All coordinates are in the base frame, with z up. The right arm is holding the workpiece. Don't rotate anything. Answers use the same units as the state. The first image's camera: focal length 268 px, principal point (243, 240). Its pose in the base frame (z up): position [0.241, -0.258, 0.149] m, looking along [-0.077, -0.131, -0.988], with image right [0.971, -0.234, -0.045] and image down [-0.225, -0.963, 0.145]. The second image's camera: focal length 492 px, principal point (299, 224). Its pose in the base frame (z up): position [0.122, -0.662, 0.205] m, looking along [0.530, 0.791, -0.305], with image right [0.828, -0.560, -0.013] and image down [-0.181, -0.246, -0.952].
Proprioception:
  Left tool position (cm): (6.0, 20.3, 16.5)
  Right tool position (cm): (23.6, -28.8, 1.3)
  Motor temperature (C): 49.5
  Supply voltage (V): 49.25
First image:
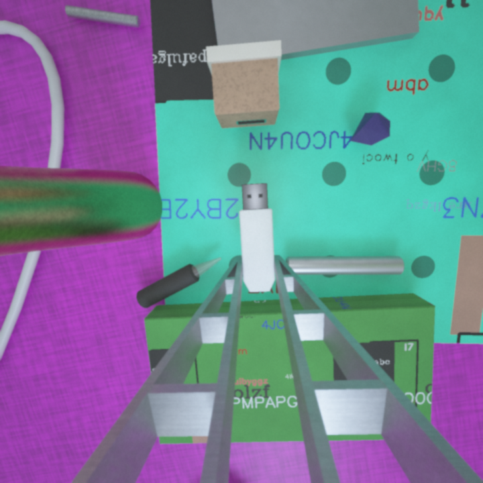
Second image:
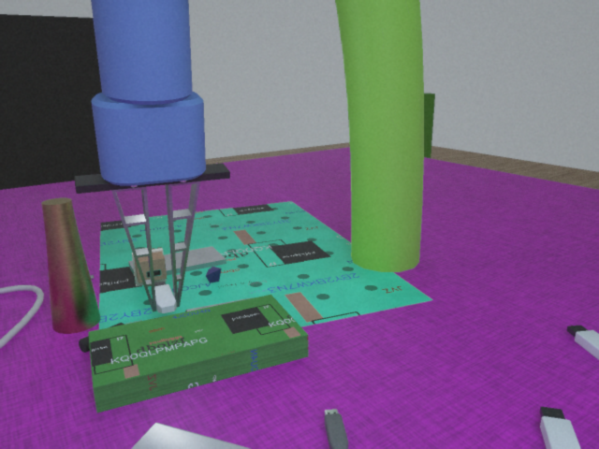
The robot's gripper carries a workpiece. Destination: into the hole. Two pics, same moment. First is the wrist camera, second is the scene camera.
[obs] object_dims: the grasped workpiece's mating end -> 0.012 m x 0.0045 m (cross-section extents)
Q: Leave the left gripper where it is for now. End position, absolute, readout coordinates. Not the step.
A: (6.0, 20.3, 16.5)
